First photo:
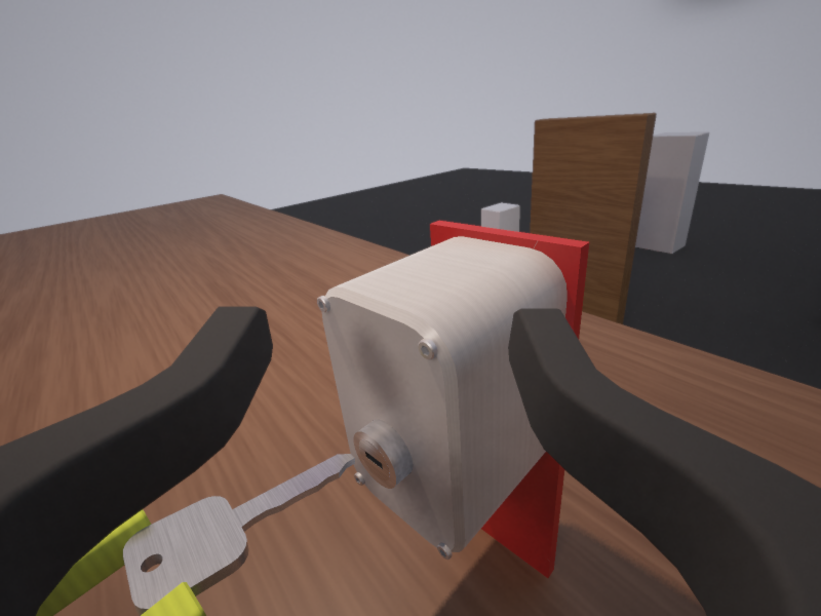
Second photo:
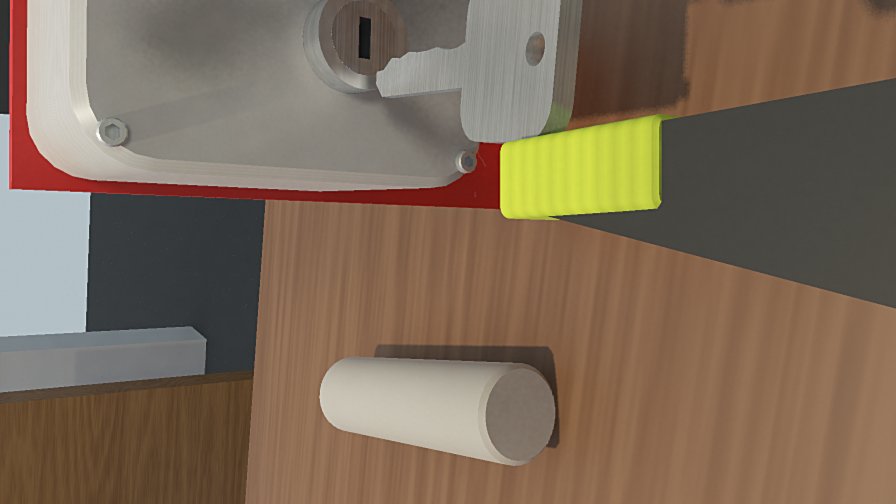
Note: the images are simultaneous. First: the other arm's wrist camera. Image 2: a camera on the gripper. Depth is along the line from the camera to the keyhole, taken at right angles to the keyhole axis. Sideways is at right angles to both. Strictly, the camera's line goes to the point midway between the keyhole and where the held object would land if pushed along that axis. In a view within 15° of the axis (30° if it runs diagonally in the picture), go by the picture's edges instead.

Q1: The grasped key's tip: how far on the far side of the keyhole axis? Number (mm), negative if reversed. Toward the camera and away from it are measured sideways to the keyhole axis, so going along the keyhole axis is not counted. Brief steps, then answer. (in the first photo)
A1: The first photo: tip at (353, 458), keyhole at (373, 460)
The second photo: tip at (381, 78), keyhole at (364, 38)
Let g be the gap along the axis, d the offset away from the first photo's camera, and s the offset downward in the first photo
s ≈ -3.8 mm
In the first photo it looks 4.4 mm out along the axis: 0.92 g + 0.38 d + 0.01 s = 4.4
In the second photo it looks 7.3 mm across the axis (down is positive): 0.91 d - 0.41 s = 7.3
Solving: g = 2.2 mm, d = 6.3 mm
Answer: 6.3
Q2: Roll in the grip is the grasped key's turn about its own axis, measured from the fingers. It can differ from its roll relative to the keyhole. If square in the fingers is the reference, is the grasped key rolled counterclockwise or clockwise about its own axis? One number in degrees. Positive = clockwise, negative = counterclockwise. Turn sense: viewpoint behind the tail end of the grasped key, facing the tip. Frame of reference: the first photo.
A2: 1
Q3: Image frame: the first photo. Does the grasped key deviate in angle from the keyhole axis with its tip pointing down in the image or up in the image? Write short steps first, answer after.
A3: Tip at (353, 458)
50 mm back along its center line: (150, 569)
If it were straight, that would be at (163, 602)
The difference has a component of 34.6 px up in the image
At about 4.95 px/mm, that's 34.6 / 4.95 = 7.0 mm
Its tail end leans asin(7.0 / 50) = 8° that way, so its tip points down in the image
Answer: down
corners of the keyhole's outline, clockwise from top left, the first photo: (365, 450), (382, 463), (383, 469), (366, 456)
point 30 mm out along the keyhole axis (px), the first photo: (274, 539)
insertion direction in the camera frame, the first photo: [0.70, -0.37, 0.61]
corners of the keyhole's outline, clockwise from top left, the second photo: (359, 16), (371, 18), (370, 59), (358, 57)
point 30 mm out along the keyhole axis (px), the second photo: (467, 1)
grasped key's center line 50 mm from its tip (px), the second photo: (548, 50)
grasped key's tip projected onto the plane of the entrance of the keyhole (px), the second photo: (375, 80)
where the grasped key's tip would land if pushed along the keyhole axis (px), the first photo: (359, 453)
